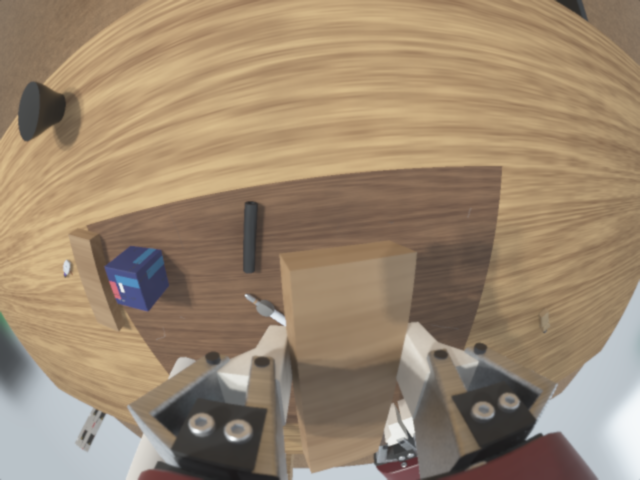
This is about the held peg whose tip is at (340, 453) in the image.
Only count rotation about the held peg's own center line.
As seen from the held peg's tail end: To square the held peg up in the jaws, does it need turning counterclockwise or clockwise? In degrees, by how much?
clockwise, 18.6°
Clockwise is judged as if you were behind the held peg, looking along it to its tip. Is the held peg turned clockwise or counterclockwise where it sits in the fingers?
counterclockwise
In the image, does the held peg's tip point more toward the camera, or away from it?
away
